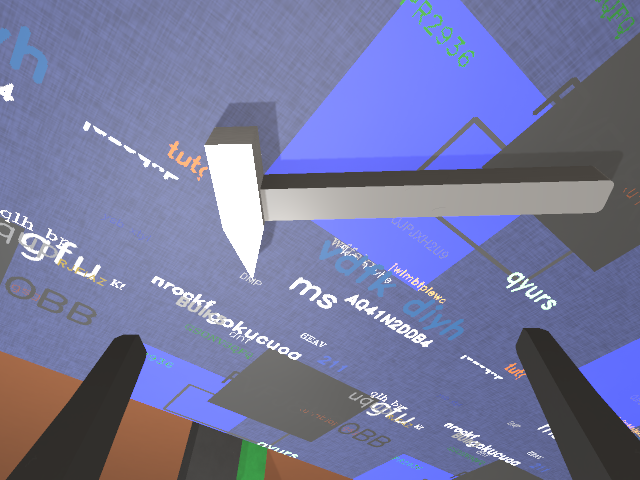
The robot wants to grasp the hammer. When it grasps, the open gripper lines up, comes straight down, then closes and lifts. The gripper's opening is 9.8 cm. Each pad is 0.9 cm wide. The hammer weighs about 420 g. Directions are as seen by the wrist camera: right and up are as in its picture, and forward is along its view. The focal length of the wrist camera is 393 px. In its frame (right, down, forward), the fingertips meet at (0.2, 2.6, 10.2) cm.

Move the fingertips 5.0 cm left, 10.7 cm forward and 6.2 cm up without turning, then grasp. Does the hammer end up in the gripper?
No.
